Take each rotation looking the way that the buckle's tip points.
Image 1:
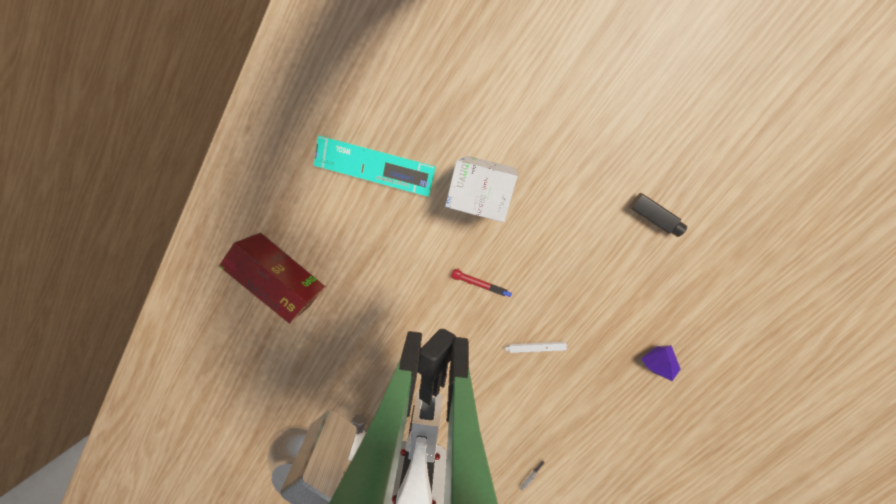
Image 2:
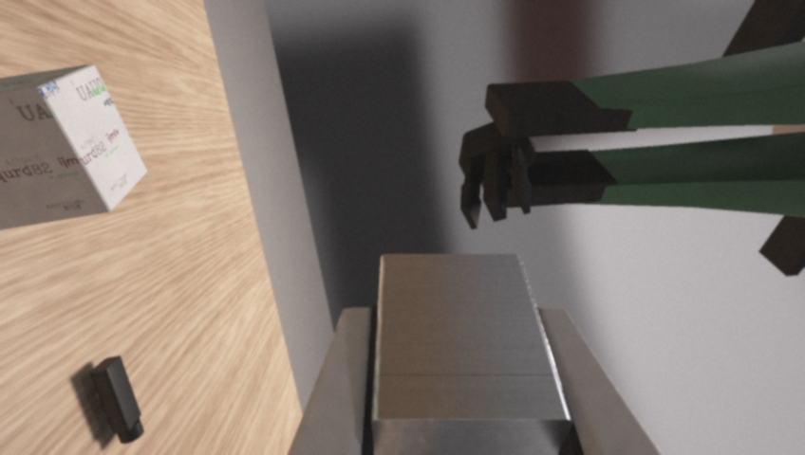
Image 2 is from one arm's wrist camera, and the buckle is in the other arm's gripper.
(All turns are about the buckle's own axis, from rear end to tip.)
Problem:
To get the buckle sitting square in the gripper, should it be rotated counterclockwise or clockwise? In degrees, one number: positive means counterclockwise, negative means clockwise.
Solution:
+29
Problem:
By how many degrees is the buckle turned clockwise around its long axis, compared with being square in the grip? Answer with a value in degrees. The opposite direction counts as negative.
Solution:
+29
